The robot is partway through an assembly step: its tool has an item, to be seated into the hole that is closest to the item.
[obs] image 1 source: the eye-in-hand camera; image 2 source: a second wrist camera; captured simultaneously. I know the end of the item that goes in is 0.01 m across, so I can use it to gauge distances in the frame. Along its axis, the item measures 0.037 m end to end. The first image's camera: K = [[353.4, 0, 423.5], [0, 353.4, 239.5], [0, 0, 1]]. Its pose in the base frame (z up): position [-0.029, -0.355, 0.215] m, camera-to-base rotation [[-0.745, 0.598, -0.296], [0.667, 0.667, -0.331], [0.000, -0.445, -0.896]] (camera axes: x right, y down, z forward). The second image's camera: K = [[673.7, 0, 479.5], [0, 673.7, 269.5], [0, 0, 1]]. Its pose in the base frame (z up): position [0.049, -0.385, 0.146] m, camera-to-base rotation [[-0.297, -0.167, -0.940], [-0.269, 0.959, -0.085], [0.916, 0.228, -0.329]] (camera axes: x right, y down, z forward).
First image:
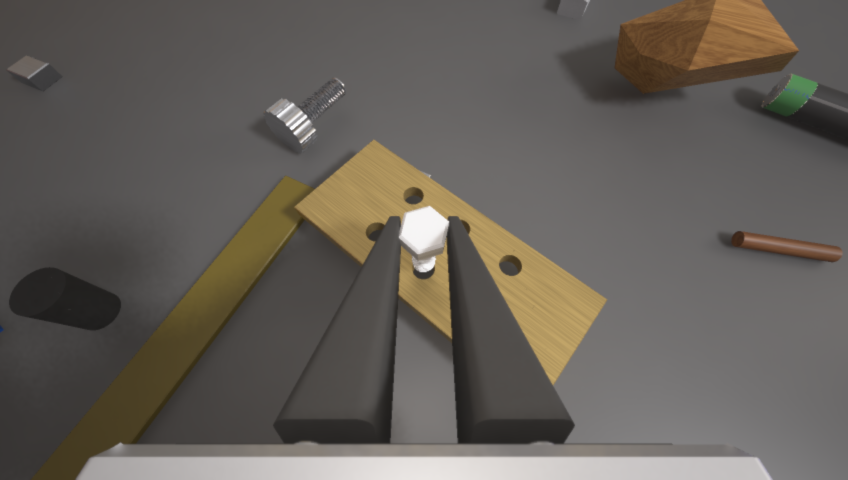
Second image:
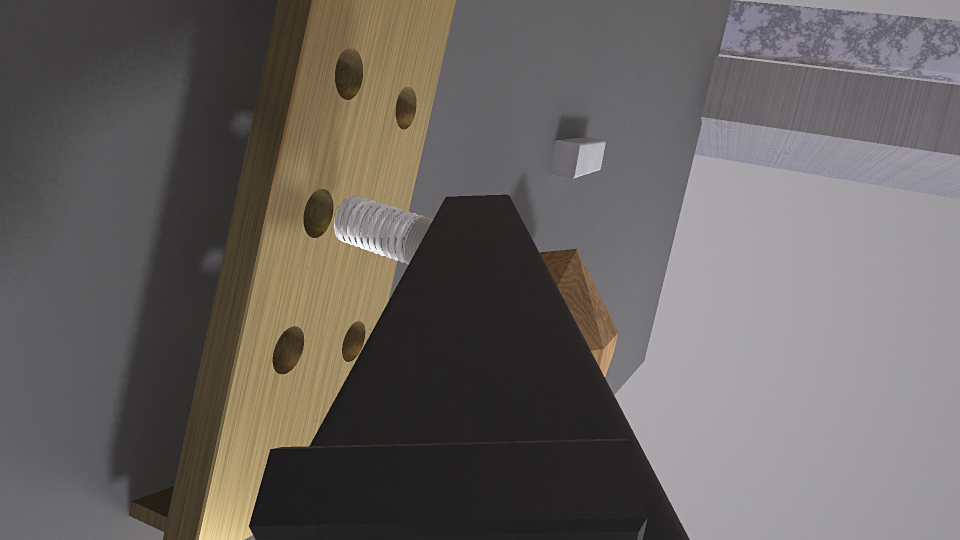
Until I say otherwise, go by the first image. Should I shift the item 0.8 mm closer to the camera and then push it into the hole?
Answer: No. Swing the item's back end 6° farther from the camera, pivoting on its tip. Then make that move, and push it straight in.
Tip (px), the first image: (423, 261)
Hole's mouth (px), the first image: (423, 268)
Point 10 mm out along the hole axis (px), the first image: (423, 259)
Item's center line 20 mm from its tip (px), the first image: (423, 245)
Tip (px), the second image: (348, 218)
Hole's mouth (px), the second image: (318, 213)
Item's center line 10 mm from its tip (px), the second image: (388, 231)
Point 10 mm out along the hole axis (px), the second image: (361, 223)
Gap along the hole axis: 6.5 mm
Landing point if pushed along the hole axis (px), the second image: (321, 211)
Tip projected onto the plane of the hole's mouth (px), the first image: (423, 266)

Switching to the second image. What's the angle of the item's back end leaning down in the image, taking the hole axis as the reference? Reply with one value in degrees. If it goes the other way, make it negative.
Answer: 4

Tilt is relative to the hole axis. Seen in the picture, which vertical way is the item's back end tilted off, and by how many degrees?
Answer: Down, 4°

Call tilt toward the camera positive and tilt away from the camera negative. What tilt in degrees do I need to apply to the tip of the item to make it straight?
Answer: +4°

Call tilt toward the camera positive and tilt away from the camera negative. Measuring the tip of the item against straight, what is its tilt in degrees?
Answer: -4°
